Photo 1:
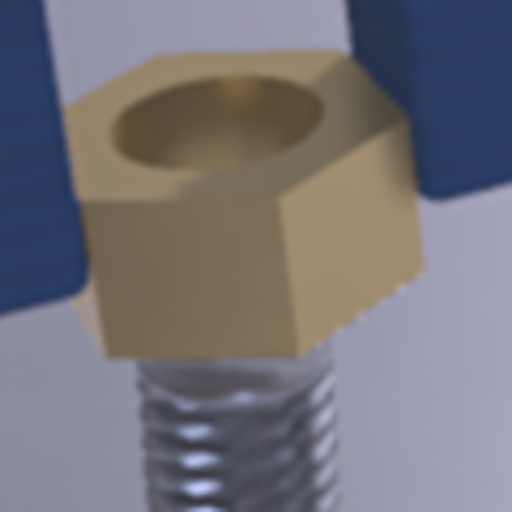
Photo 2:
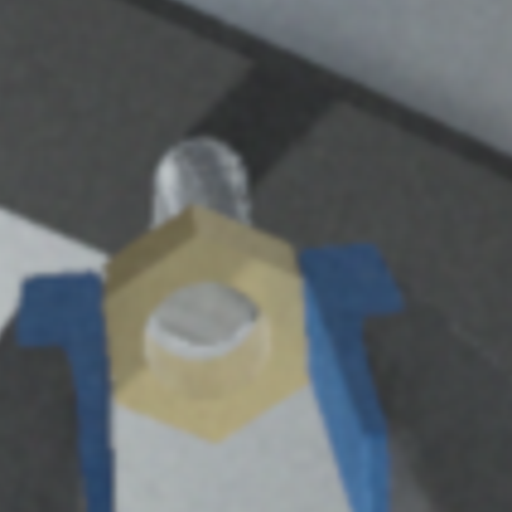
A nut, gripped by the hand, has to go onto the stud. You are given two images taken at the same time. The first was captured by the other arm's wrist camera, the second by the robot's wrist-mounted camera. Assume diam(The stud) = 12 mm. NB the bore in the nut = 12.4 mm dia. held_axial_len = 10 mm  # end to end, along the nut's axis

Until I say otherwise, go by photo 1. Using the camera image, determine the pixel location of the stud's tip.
[233, 348]

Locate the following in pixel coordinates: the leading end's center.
[238, 278]

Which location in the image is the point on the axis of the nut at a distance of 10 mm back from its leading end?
[217, 124]

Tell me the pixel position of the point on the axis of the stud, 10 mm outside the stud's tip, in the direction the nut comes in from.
[224, 197]

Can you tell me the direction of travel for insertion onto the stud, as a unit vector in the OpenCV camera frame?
[0.01, 0.92, 0.40]

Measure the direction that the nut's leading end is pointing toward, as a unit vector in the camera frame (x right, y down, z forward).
[0.08, 0.91, 0.41]

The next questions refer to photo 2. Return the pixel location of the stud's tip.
[202, 300]

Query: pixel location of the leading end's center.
[200, 303]

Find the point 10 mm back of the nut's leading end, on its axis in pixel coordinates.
[207, 342]

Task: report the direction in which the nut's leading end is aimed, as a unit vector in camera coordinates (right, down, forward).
[-0.01, -0.31, 0.95]

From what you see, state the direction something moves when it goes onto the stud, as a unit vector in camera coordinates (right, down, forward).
[0.06, -0.31, 0.95]

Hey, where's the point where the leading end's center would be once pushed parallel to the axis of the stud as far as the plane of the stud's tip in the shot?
[200, 284]

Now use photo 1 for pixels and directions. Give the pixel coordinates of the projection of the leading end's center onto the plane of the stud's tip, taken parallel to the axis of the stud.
[243, 361]

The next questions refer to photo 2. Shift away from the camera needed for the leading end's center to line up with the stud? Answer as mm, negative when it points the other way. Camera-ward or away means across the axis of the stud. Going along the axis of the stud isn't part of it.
1.7

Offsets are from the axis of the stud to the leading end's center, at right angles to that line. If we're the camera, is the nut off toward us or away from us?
toward us
